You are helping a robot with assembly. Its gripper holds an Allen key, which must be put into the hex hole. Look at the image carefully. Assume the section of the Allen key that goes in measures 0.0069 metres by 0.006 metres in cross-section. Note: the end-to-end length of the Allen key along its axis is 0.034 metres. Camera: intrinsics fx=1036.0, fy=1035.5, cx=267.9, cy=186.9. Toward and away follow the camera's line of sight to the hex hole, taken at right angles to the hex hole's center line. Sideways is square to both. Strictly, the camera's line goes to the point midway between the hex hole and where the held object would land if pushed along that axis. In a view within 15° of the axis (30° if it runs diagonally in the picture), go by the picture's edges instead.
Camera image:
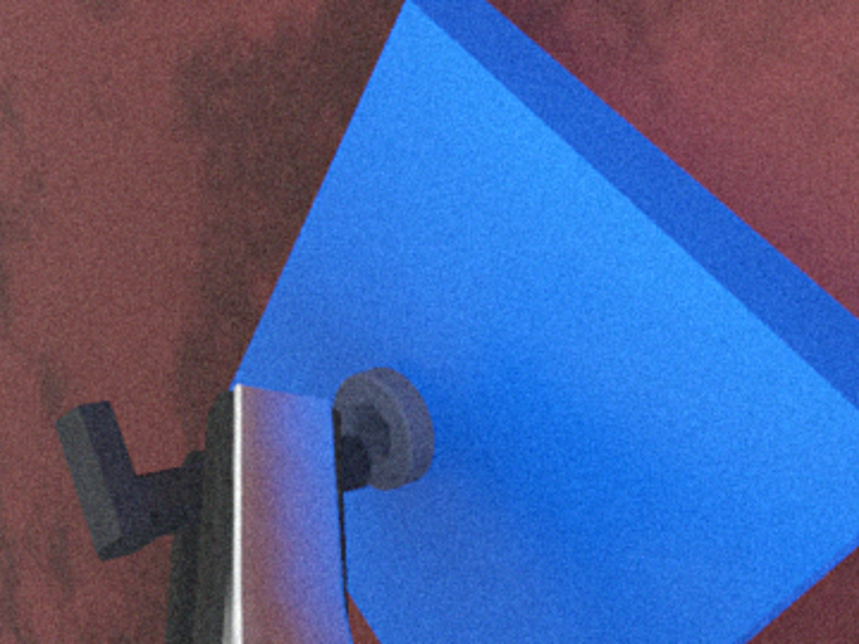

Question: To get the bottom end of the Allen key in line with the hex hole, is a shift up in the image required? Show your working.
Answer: Tip at (356, 460), hex hole at (368, 432)
Gap along the axis ≈ 2.1 mm
Pushed straight in, it lands at (369, 455)
Its miss has a component of 21.4 px down in the image
Scale that way ≈ 8.79 px/mm
Offset = 21.4 / 8.79 = 2.4 mm
So: Yes

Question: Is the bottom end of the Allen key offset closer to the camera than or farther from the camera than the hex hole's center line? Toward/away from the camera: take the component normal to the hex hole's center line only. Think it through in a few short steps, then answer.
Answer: Tip at (356, 460), hex hole at (368, 432)
Gap along the axis ≈ 2.1 mm
Pushed straight in, it lands at (369, 455)
Its miss has a component of 6.8 px farther from the camera
Scale that way ≈ 5.25 px/mm
Offset = 6.8 / 5.25 = 1.3 mm
So: Farther

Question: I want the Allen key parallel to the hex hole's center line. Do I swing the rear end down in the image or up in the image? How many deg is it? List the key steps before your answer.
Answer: Tip at (356, 460)
30 mm back along its center line: (125, 510)
If it were straight, that would be at (130, 542)
The difference has a component of 32.0 px up in the image
At about 10.39 px/mm, that's 32.0 / 10.39 = 3.1 mm
Its rear end leans asin(3.1 / 30) = 6° that way, so its tip points down in the image
So: Down, 6°

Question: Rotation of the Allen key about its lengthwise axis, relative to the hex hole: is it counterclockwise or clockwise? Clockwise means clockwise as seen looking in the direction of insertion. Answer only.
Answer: Clockwise

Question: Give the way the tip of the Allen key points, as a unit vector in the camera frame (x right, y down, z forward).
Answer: [0.82, -0.01, 0.58]

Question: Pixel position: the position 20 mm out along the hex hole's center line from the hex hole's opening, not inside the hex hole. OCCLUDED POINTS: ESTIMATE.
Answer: (229, 481)

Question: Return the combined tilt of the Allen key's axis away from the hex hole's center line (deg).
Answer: 6°
